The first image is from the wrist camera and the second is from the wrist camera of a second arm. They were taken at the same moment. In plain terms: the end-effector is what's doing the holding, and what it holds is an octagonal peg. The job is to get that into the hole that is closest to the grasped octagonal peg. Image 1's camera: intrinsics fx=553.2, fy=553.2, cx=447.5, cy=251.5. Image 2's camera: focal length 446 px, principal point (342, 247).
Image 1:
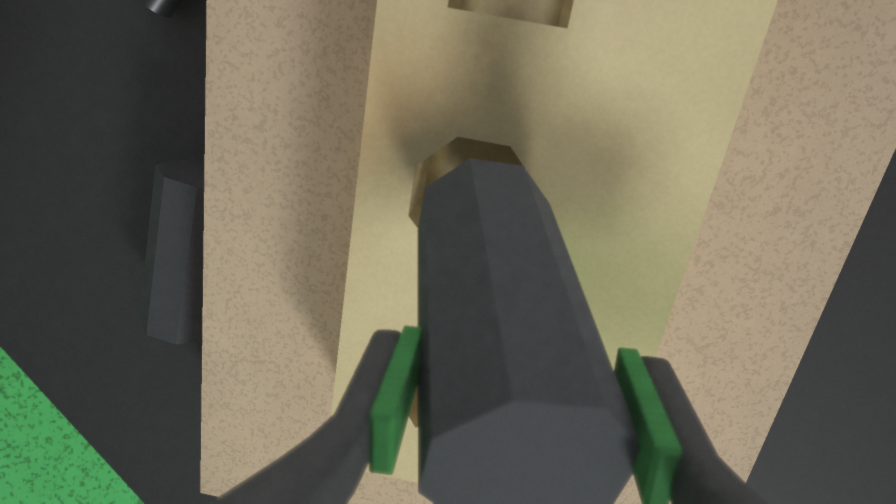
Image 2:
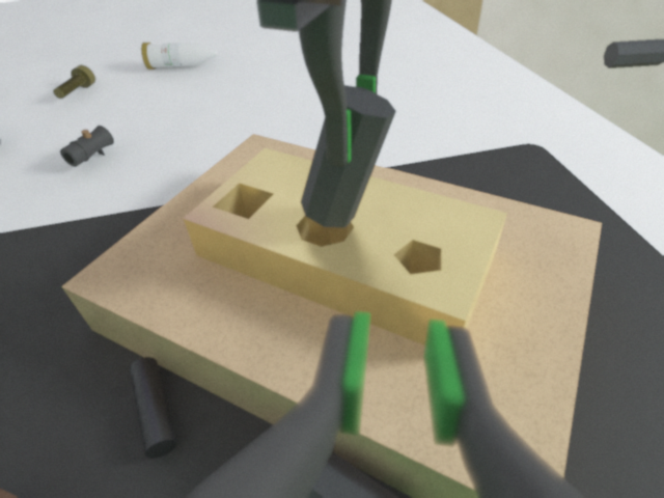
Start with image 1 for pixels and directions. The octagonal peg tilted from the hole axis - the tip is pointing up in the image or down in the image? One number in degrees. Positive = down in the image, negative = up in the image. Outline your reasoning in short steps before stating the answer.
Tip at (482, 218)
30 mm back along its center line: (506, 345)
If it were straight, that would be at (472, 287)
The difference has a component of 62.2 px down in the image
At about 7.38 px/mm, that's 62.2 / 7.38 = 8.4 mm
Its tail end leans asin(8.4 / 30) = 16° that way, so its tip points up in the image
So: -16
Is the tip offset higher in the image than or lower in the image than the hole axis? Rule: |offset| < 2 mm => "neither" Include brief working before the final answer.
Tip at (482, 218), hole at (472, 202)
Gap along the axis ≈ 7.1 mm
Pushed straight in, it lands at (484, 207)
Its miss has a component of 4.1 px down in the image
Scale that way ≈ 5.34 px/mm
Offset = 4.1 / 5.34 = 0.8 mm
So: neither
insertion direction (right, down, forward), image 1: [0.10, -0.33, 0.94]
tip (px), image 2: (327, 210)
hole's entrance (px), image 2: (324, 226)
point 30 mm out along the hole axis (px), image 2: (320, 165)
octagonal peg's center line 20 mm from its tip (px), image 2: (341, 169)
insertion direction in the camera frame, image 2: [0.03, 0.72, 0.70]
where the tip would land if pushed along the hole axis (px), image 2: (328, 223)
